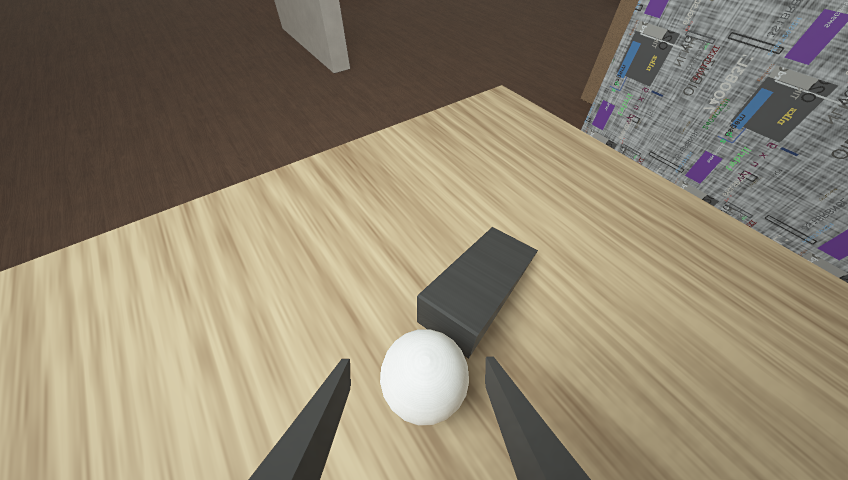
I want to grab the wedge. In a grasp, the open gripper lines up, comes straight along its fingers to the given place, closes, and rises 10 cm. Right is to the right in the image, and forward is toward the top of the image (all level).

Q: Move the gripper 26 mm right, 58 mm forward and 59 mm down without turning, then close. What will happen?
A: A finger hits the wedge on the way in.

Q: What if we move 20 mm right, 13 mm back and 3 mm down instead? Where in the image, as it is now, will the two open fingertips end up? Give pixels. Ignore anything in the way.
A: (412, 419) and (554, 417)

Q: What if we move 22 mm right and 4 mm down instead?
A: (418, 376) and (547, 374)

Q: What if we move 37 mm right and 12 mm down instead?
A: (459, 382) and (581, 381)

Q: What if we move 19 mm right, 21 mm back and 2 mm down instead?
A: (406, 448) and (556, 446)

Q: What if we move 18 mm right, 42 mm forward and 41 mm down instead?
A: (411, 310) and (498, 309)

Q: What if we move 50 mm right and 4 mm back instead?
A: (504, 387) and (640, 385)

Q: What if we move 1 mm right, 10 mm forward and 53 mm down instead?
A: (373, 383) and (466, 382)
